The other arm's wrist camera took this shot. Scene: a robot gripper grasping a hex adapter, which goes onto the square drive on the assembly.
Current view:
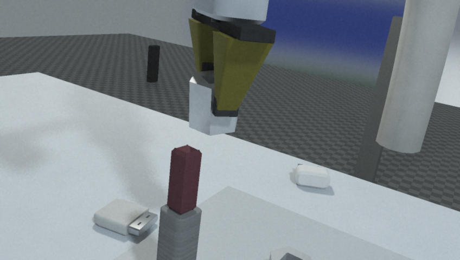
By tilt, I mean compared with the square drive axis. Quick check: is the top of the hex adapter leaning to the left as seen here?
Yes.
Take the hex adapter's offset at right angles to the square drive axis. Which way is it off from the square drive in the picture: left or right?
Right
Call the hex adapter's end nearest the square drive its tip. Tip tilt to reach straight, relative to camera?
8° toward the camera.
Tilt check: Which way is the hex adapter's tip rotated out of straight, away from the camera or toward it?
The tip is rotated 8° away from the camera.
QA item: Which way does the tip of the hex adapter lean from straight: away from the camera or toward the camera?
The tip leans 8° away from the camera.
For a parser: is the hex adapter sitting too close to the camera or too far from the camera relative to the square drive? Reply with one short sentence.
It is too far from the camera.
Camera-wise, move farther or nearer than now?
Nearer
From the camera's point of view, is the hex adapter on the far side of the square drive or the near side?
The far side
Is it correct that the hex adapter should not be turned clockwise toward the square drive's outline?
Yes
